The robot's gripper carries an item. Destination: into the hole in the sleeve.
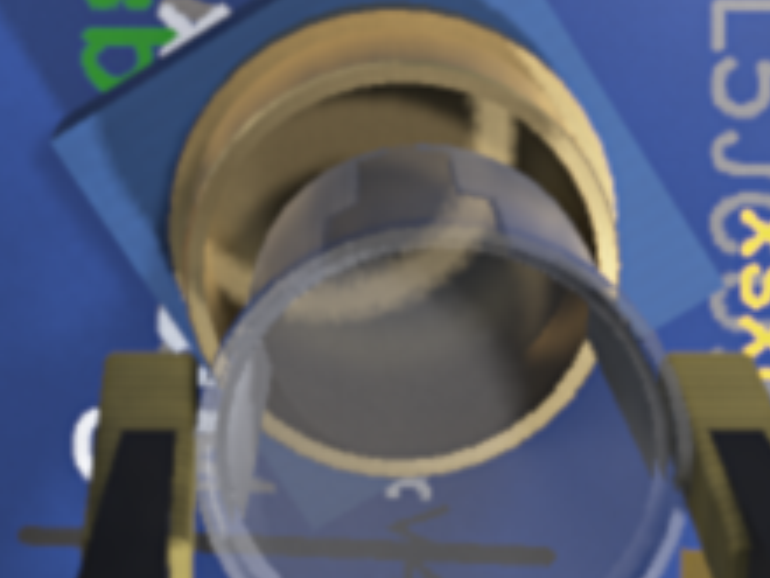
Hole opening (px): (401, 274)
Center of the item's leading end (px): (422, 310)
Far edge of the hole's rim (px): (439, 456)
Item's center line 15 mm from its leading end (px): (431, 380)
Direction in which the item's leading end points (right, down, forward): [0.05, -0.16, 0.99]
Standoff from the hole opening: 3.8 mm
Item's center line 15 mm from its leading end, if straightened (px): (437, 379)
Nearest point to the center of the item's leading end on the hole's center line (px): (404, 289)

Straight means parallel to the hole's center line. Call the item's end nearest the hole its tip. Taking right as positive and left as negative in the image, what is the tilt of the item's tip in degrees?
2°

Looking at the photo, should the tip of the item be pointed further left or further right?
It should be pointed further left.

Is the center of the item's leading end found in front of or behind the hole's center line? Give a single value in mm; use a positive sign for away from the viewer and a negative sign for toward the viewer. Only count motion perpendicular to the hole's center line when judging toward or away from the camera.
2.4
